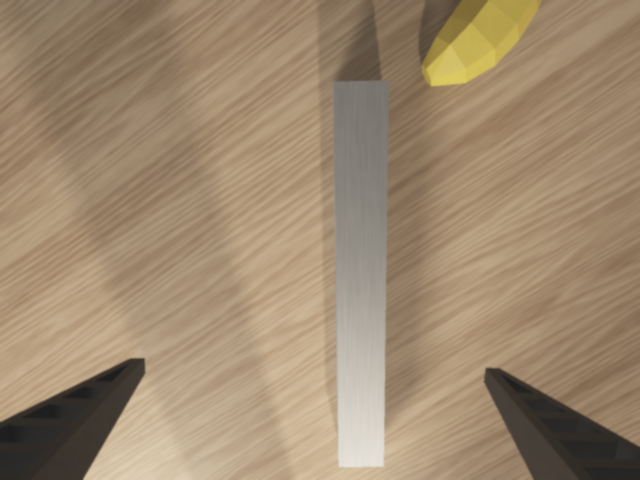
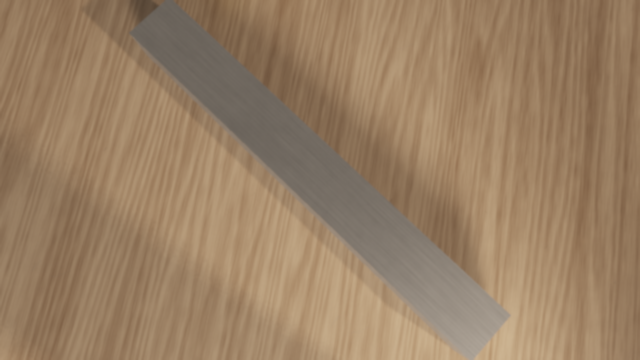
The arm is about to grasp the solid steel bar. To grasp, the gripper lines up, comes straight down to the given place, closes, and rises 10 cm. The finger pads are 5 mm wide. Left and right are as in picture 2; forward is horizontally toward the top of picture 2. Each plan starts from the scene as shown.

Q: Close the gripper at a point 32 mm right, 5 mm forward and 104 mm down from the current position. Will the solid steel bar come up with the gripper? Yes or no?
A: No

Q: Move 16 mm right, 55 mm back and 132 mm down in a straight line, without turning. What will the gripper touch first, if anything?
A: The solid steel bar

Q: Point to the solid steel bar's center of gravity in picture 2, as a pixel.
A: [310, 171]
